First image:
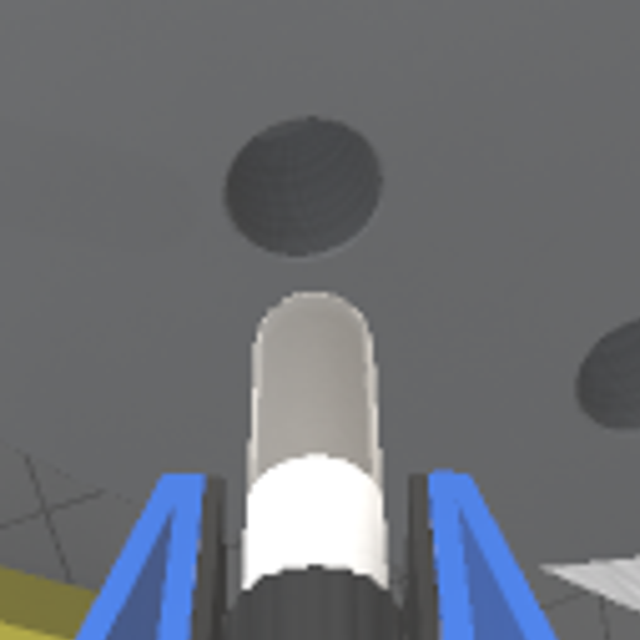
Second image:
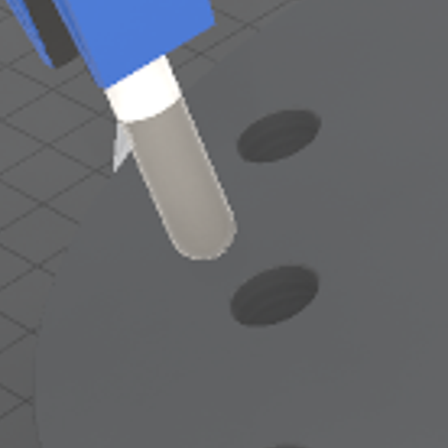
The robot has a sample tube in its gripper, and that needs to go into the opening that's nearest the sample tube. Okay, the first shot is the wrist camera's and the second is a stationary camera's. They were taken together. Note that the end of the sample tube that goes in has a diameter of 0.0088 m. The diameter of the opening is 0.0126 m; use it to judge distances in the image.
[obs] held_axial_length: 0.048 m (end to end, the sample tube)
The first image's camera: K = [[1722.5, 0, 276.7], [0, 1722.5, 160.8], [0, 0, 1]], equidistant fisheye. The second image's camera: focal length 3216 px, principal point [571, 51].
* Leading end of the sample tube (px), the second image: [213, 254]
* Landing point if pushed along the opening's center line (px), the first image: [293, 249]
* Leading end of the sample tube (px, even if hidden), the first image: [313, 320]
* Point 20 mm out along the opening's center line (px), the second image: [226, 179]
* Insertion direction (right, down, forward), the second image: [0.26, 0.80, 0.54]
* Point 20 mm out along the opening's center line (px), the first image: [348, 331]
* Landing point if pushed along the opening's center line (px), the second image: [238, 313]
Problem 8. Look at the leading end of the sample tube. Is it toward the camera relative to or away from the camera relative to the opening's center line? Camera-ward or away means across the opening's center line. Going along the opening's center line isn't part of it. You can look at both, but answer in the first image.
Away
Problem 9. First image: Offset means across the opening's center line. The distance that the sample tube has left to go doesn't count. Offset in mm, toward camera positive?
-5.0 mm
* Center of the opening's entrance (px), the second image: [273, 294]
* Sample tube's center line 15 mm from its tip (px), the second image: [172, 159]
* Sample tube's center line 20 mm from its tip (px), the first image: [314, 477]
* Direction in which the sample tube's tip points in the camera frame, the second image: [0.32, 0.86, 0.41]
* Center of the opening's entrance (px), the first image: [305, 191]
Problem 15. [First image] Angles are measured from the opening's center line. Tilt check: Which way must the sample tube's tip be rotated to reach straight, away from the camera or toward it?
The tip must be rotated 4° toward the camera.
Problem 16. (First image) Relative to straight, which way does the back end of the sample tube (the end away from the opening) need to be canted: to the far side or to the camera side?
Far side
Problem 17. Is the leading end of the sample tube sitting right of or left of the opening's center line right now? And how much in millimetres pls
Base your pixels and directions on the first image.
Left, 2.2 mm
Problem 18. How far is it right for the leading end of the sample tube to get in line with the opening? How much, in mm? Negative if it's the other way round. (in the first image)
2.2
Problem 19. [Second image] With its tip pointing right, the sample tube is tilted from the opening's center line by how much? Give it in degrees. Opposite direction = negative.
1
